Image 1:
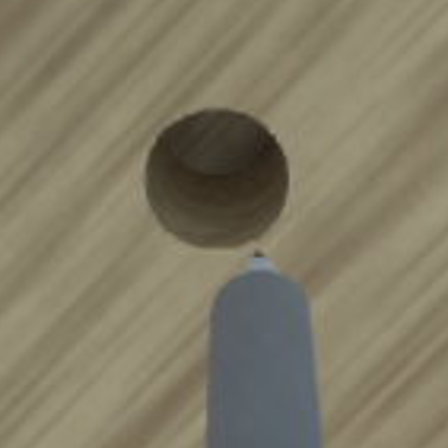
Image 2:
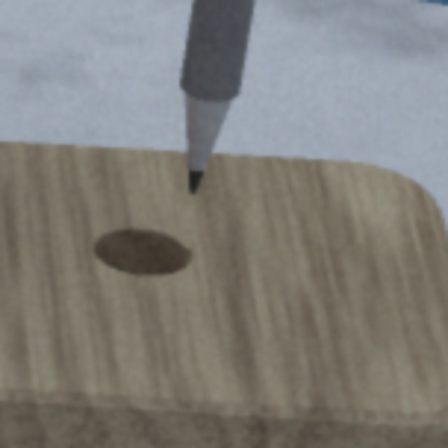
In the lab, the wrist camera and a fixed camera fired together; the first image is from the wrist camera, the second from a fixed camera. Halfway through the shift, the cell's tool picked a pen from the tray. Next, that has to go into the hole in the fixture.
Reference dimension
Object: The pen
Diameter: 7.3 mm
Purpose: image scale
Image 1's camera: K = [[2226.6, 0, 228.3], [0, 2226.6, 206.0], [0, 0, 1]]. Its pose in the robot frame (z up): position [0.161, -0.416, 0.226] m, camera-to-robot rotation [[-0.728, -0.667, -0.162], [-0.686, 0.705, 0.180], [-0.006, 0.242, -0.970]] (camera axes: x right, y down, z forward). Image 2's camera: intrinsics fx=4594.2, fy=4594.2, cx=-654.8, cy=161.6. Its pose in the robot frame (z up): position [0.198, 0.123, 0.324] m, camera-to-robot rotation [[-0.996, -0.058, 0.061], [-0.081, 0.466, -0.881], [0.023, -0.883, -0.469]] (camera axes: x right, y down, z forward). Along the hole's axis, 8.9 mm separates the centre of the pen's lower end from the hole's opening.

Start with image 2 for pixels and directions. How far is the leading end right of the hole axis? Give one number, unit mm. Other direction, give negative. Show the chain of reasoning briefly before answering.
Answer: Leading end at [192, 193], hole at [142, 251]
Gap along the axis ≈ 8.9 mm
Pushed straight in, it lands at [184, 256]
Its miss has a component of 42.6 px right
Scale that way ≈ 8.16 px/mm
Offset = 42.6 / 8.16 = 5.2 mm
Answer: +5.2
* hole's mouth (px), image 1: [216, 180]
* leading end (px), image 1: [258, 255]
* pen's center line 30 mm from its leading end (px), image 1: [262, 393]
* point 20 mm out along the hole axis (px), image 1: [213, 243]
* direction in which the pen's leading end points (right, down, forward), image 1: [0.00, -0.28, 0.96]
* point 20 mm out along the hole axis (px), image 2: [159, 108]
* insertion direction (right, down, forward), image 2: [-0.02, 0.88, 0.47]
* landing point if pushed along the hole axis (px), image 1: [257, 227]
